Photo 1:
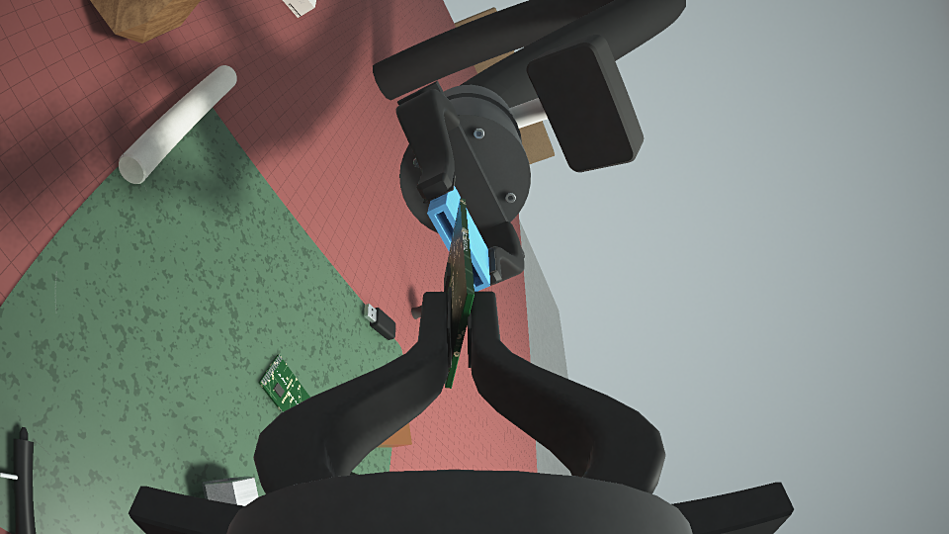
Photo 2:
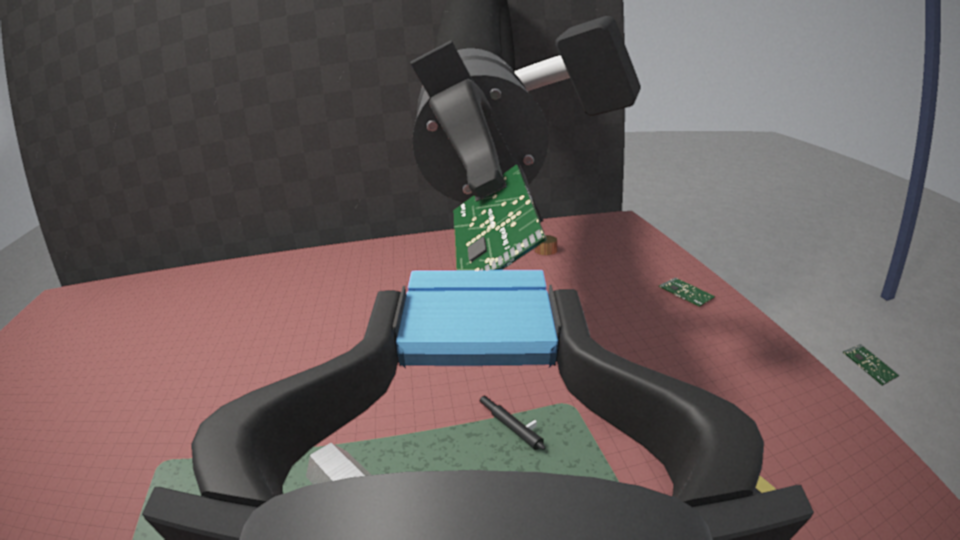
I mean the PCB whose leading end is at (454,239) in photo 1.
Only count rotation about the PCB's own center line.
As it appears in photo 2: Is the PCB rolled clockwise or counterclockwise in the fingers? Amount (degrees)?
Counterclockwise, 11°
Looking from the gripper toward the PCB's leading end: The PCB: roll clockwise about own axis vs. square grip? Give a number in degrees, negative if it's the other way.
11
